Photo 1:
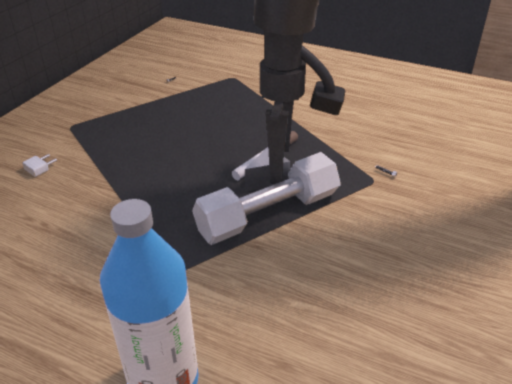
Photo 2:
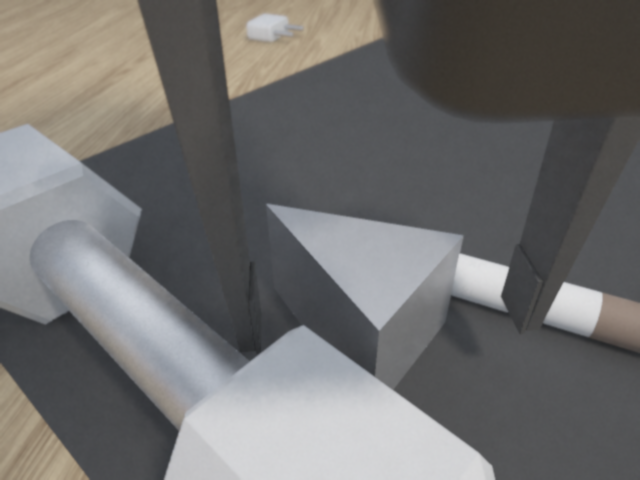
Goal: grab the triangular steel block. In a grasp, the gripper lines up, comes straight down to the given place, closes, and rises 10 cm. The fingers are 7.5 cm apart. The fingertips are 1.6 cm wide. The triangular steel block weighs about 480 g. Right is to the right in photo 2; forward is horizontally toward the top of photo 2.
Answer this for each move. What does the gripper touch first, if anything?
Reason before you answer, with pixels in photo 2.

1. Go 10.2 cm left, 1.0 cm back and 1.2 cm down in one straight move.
Path of the gripper's tip: [387, 324] to [49, 378]
Height above the table: 2.6 cm to 1.3 cm
After 0.3 cm, a finger hits the dumbbell at [230, 352].
Answer: The dumbbell
